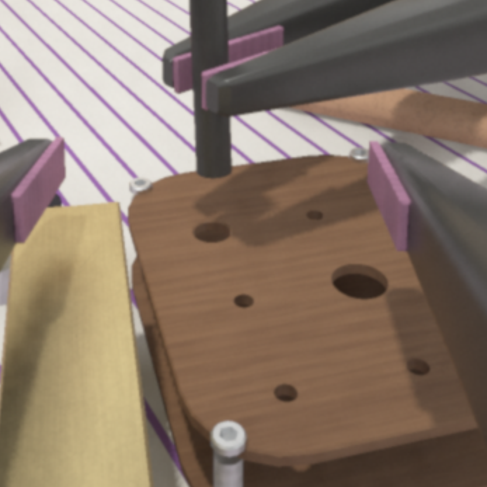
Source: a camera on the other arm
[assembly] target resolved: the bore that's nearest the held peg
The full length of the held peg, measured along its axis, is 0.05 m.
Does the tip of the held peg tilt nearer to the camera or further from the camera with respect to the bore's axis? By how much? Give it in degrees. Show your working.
Tip at (214, 170)
30 mm back along its center line: (209, 44)
If it were straight, that would be at (213, 48)
The difference has a component of 5.1 px further from the camera
At about 1.75 px/mm, that's 5.1 / 1.75 = 2.9 mm
Its top leans asin(2.9 / 30) = 6° that way, so its tip points nearer to the camera
Final answer: 6 deg nearer

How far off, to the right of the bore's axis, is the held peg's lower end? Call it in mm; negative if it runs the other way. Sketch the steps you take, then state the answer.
Tip at (214, 170), bore at (211, 231)
Gap along the axis ≈ 16.2 mm
Pushed straight in, it lands at (214, 229)
Its miss has a component of 2.6 px to the right
Scale that way ≈ 4.23 px/mm
Offset = 2.6 / 4.23 = 0.6 mm
Final answer: +0.6

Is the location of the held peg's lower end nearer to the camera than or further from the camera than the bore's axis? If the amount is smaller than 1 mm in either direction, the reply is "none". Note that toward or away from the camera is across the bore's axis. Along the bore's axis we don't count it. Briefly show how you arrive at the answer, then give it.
Tip at (214, 170), bore at (211, 231)
Gap along the axis ≈ 16.2 mm
Pushed straight in, it lands at (214, 229)
Its miss has a component of 1.3 px further from the camera
Scale that way ≈ 2.46 px/mm
Offset = 1.3 / 2.46 = 0.5 mm
Final answer: none
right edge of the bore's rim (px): (230, 231)
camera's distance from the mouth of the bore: 19.4 cm
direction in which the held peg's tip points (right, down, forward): [0.04, 0.94, 0.33]
